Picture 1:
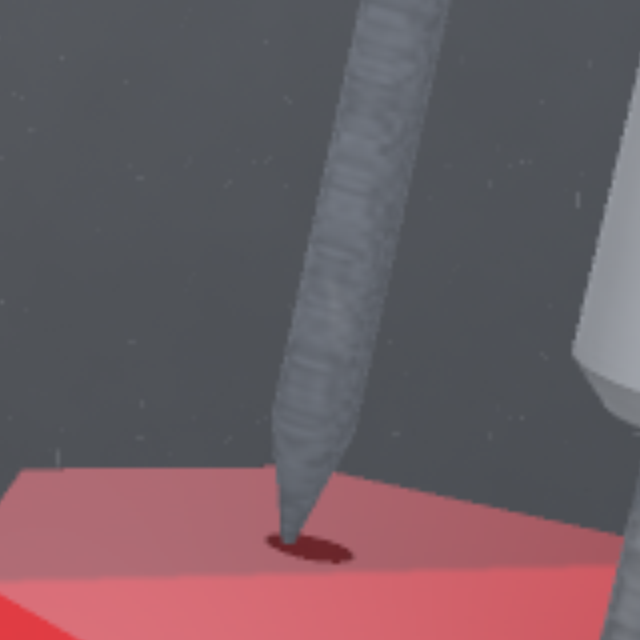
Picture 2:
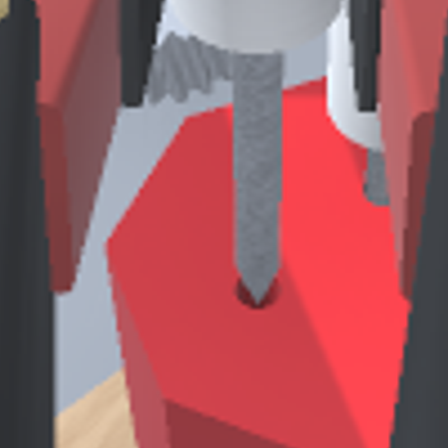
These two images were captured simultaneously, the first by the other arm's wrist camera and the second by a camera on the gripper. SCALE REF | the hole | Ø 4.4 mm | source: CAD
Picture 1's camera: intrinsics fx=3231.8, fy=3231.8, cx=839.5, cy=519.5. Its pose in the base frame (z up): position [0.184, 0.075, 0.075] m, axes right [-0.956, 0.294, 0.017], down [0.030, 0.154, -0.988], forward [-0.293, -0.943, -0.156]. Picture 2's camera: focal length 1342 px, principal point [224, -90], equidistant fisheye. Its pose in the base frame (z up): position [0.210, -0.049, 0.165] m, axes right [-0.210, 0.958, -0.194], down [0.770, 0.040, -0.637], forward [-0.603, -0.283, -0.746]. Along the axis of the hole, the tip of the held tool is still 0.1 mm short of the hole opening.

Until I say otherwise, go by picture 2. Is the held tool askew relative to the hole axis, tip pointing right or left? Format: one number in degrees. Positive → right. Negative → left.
0.0

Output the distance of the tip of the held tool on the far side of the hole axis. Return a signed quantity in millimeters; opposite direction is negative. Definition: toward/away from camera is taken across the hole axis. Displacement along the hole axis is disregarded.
-1

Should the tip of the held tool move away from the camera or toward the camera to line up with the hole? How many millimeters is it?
Away, 1 mm
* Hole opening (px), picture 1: [309, 547]
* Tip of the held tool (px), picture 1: [287, 542]
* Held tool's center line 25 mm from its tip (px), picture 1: [398, 33]
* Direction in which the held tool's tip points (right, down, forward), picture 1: [-0.24, 0.94, 0.22]
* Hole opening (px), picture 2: [258, 289]
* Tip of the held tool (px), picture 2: [258, 299]
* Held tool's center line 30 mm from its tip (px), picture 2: [257, 85]
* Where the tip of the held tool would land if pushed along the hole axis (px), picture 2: [258, 299]
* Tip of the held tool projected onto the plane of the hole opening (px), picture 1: [286, 545]
